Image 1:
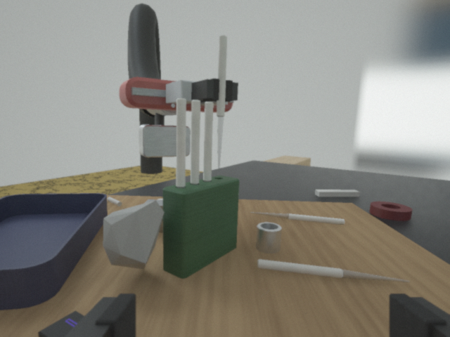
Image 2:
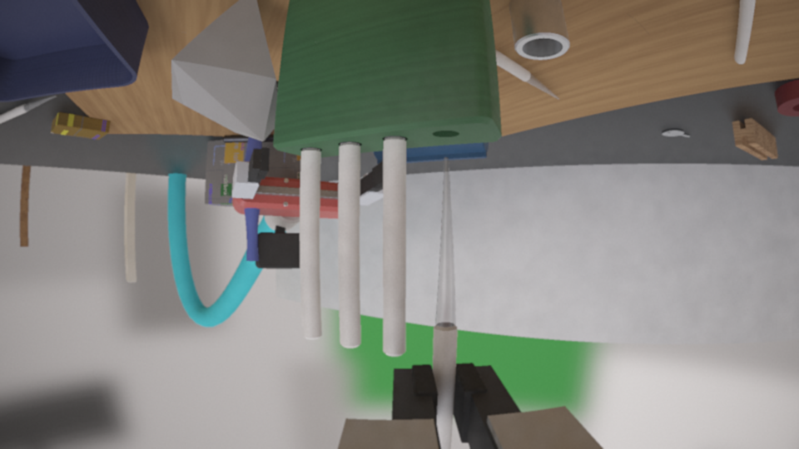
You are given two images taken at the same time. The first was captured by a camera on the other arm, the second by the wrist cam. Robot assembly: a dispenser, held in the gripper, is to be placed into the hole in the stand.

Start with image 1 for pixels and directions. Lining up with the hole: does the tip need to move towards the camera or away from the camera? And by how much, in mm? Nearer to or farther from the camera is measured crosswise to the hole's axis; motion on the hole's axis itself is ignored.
0.0 mm
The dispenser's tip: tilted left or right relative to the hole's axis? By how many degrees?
0.1° left
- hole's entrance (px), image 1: (218, 178)
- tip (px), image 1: (218, 170)
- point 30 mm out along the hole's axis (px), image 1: (219, 149)
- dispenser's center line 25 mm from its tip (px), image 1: (219, 146)
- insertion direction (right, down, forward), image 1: [-0.03, 0.98, 0.17]
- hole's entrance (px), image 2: (445, 134)
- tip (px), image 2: (446, 158)
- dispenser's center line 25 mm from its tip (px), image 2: (446, 236)
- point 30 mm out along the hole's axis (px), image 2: (446, 226)
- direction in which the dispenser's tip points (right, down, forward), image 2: [0.00, -1.00, 0.00]
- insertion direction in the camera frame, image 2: [0.00, -1.00, 0.00]
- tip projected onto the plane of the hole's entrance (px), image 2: (445, 134)
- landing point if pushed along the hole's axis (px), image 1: (218, 178)
